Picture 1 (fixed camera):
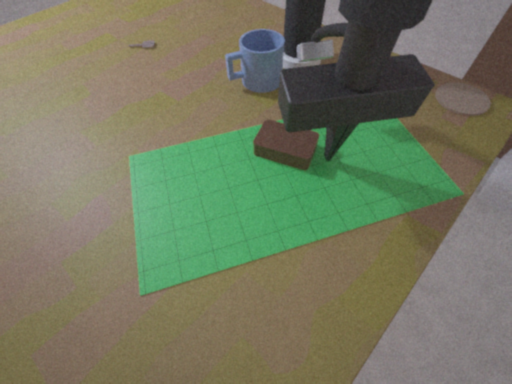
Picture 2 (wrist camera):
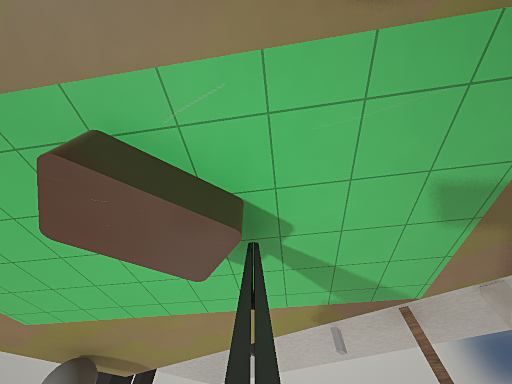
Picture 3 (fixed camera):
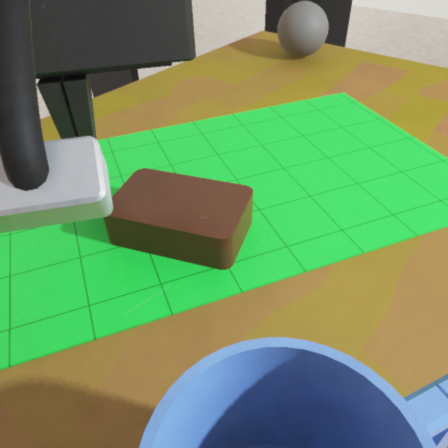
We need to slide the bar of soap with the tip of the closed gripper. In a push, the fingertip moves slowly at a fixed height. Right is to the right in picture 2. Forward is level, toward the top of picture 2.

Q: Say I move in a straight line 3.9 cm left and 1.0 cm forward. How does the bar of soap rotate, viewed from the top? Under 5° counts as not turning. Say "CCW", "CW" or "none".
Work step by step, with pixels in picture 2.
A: The push goes from [253, 246] to [195, 236].
In picture 2, it goes mostly left.
The center of mass is at [153, 217]. Projected to the push's height, it's at [158, 210].
The push's line passes below the center of mass.
Pushing left, below the center of mass, turns it clockwise.
Answer: CW
